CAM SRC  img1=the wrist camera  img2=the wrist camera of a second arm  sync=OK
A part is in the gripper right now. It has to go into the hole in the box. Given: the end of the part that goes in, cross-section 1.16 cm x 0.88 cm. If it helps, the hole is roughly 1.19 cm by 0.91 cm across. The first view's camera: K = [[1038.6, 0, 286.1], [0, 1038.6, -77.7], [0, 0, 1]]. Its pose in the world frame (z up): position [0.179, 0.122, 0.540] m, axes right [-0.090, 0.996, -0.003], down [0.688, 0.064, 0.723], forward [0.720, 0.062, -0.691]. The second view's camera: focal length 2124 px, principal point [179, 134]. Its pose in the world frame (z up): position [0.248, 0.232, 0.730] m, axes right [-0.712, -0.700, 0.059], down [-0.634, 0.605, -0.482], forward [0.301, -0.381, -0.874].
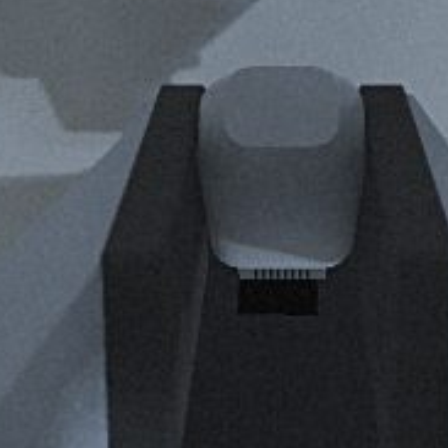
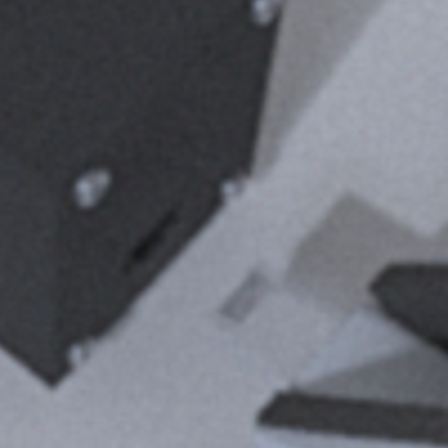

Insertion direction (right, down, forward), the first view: [0.00, 0.69, 0.72]
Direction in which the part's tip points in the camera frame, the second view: [-0.77, -0.52, 0.36]
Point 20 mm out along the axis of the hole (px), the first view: [276, 227]
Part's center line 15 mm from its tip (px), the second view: [324, 363]
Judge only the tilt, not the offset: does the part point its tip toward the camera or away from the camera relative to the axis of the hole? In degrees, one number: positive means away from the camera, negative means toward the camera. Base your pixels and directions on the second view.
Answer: 6
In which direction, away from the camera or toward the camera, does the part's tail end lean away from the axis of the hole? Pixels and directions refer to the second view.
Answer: Toward
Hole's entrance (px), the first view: [277, 292]
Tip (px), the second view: [234, 300]
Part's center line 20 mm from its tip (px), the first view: [282, 198]
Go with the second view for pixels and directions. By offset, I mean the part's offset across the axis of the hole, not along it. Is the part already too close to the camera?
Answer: Yes
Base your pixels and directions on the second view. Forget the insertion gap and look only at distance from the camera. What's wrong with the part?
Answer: Too close to the camera.
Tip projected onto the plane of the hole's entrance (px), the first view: [282, 299]
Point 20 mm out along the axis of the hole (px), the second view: [270, 325]
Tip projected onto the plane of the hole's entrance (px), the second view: [151, 236]
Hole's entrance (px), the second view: [154, 236]
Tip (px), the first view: [282, 255]
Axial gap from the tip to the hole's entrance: 14.3 mm
